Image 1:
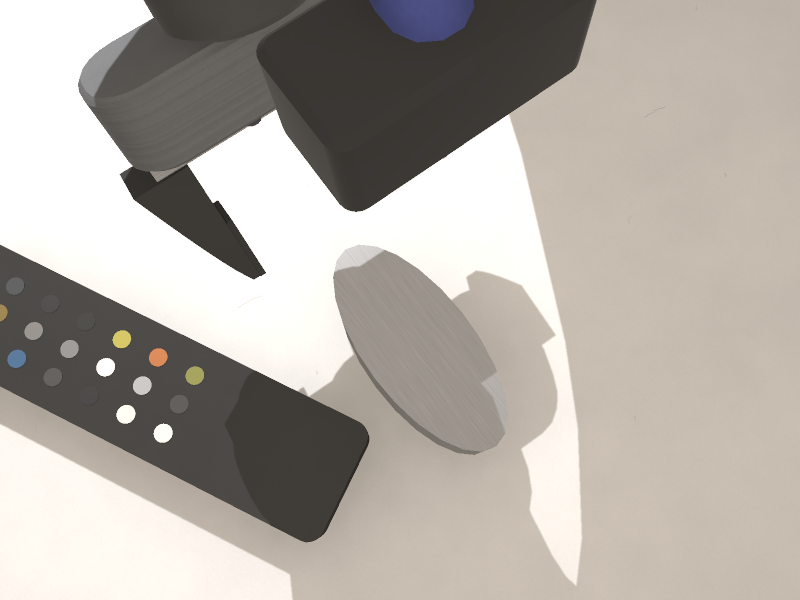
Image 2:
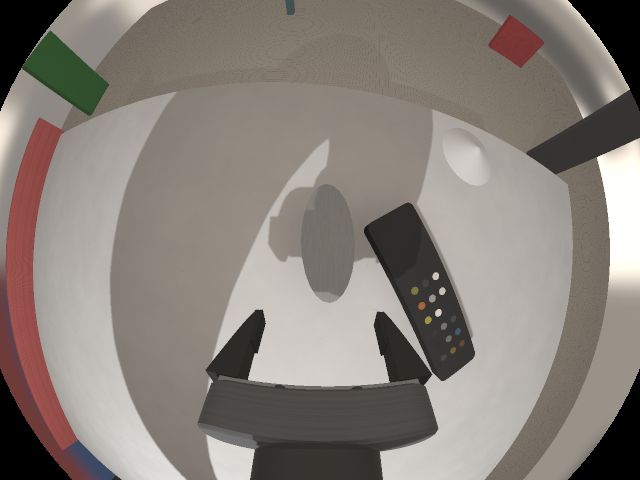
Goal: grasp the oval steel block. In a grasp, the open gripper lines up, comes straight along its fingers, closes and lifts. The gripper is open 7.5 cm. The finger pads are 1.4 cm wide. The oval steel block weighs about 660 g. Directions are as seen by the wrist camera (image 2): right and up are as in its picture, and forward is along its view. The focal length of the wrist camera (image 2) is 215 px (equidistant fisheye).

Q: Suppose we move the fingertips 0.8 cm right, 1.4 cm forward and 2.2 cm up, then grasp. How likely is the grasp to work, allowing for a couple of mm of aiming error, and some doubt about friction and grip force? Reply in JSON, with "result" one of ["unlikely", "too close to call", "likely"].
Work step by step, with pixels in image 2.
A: Open fingertips: [279, 282] and [382, 283]
Their height above the table: 3.8 cm
Way in: clear.
Between the pads: nothing. They close 0.8 cm short of it.
Answer: {"result": "unlikely"}
